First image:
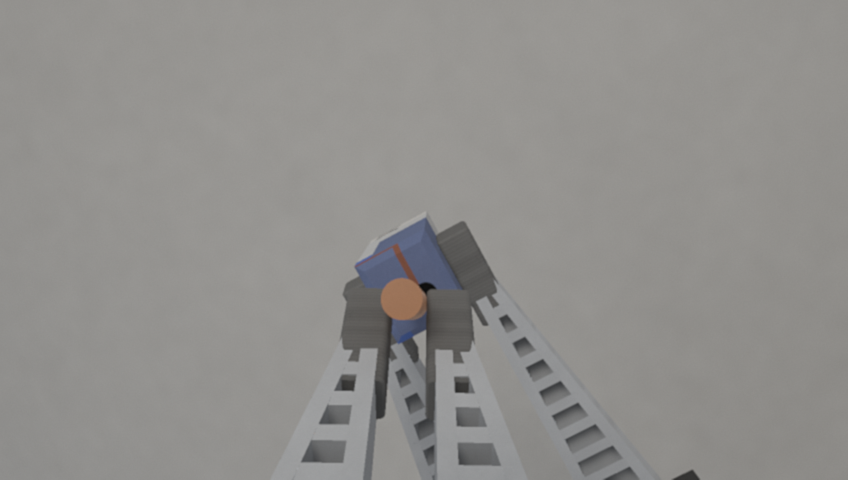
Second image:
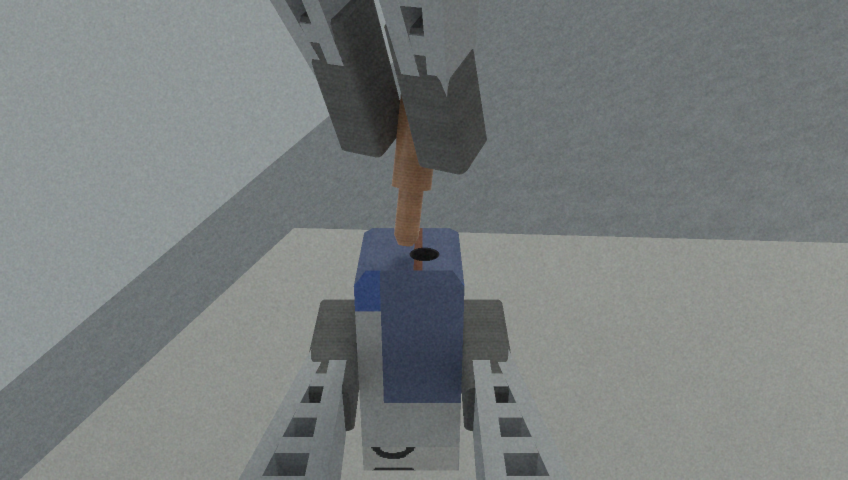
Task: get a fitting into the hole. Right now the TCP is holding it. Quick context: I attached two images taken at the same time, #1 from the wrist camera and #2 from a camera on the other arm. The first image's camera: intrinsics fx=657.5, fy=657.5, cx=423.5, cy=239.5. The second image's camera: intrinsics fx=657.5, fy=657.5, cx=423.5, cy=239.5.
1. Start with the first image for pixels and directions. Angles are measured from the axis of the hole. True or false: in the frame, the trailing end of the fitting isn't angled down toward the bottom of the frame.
True

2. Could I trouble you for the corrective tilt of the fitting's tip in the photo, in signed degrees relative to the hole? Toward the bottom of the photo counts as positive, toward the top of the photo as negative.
-15°

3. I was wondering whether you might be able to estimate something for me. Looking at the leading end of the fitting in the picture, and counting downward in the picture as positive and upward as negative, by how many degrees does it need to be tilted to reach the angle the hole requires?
-15°

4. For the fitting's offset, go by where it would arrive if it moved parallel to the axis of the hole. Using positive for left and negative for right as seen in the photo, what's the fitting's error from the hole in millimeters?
+2.9 mm

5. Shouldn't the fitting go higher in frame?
Yes
